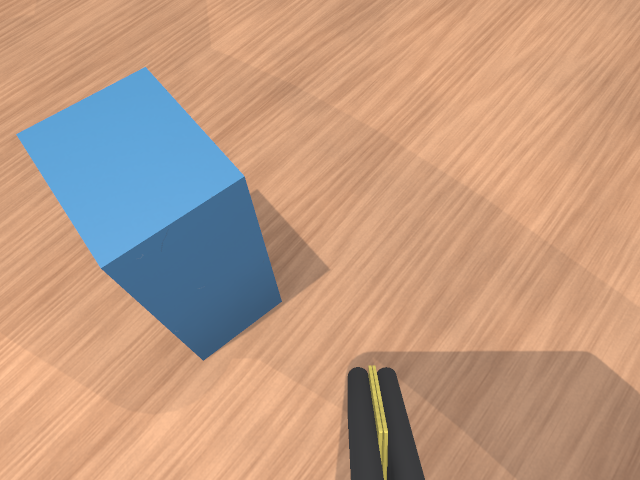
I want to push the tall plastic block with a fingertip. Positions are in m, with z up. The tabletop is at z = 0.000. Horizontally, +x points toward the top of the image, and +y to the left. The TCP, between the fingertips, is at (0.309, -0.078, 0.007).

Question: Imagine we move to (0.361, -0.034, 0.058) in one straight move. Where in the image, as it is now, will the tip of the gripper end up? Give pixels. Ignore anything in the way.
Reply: (183, 123)

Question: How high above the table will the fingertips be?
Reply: 0.058 m

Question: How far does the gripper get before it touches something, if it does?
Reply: About 0.040 m

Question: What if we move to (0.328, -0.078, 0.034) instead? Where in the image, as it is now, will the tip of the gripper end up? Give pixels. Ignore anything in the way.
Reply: (374, 293)

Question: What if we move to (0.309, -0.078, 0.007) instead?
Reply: (370, 393)

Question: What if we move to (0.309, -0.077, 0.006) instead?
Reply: (369, 394)
